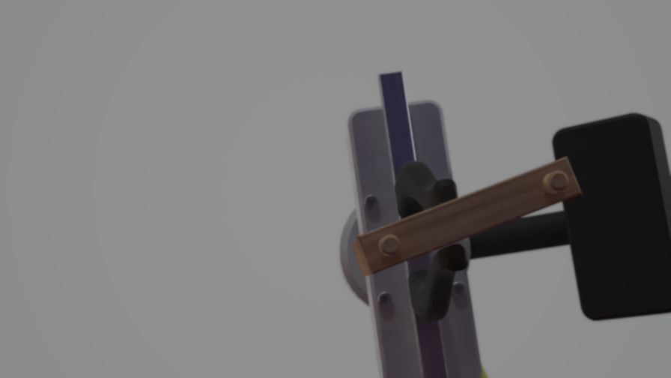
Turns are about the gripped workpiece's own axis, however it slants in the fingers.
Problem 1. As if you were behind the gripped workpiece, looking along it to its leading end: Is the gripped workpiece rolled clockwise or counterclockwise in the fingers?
Clockwise
